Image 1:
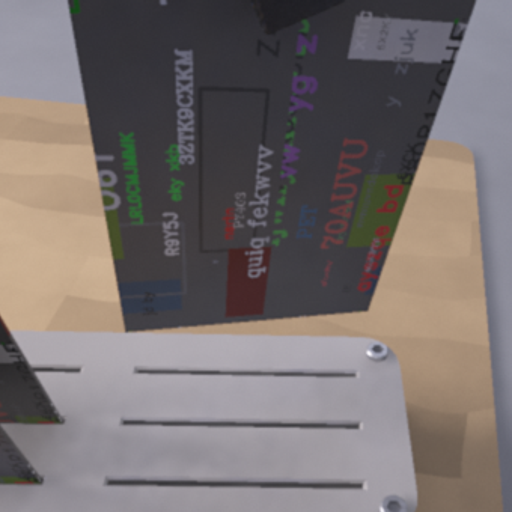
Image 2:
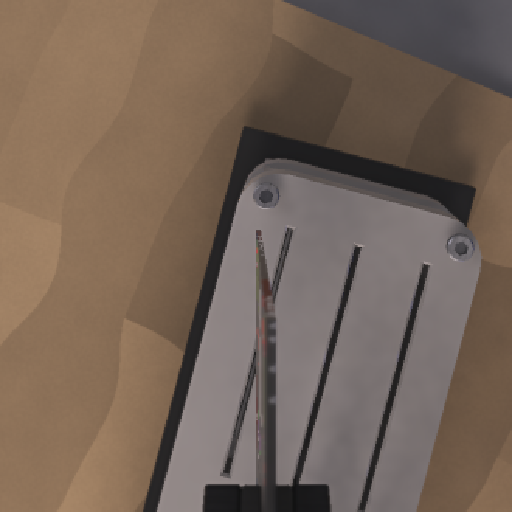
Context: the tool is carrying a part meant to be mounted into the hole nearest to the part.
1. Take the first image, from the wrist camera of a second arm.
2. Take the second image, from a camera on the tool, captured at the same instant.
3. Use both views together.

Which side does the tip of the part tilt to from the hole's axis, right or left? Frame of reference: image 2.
Left
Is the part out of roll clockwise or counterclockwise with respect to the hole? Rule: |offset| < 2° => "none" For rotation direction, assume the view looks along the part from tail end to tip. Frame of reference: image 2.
Counterclockwise
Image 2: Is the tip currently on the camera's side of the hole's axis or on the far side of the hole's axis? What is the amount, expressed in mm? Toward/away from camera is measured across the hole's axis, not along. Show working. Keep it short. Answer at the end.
Image 2: tip at (258, 373), hole at (258, 351)
Image 1: tip at (253, 320), hole at (246, 372)
Let g be the gap along the axis, d the offset away from image 2's camera, and s the offset to the right in image 2
s ≈ 0.4 mm
In image 2 it looks 3.9 mm out along the axis: 0.34 g + 0.94 d = 3.9
In image 1 it looks 11.1 mm out along the axis: 0.62 g - 0.78 s = 11.1
Solving: g = 18.4 mm, d = -2.5 mm
Answer: Camera's side, 2.5 mm
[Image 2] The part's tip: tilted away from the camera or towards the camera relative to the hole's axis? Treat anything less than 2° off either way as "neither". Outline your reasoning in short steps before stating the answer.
If it were straight, the part would be seen about 22° from end-on
It's seen about 15° from end-on
Its tail end leans 22 - 15 = 7° towards the camera, so its tip points away from the camera
Answer: Away
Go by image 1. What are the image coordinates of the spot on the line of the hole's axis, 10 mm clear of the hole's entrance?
(244, 345)
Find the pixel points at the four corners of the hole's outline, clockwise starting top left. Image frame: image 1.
(140, 367), (352, 371), (352, 376), (139, 372)
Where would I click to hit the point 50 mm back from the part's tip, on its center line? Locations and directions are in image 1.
(278, 93)
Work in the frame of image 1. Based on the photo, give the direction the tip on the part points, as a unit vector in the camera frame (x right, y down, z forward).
[-0.15, 0.61, 0.78]
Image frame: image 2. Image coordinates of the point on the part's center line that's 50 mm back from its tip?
(263, 480)
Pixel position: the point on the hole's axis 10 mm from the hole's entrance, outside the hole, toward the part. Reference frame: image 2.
(256, 370)
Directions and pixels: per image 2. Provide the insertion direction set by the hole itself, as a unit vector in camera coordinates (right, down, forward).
[0.03, 0.00, 1.00]
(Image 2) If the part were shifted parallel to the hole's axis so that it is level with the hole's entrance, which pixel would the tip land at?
(261, 339)
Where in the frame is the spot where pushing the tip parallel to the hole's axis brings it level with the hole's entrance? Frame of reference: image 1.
(257, 372)
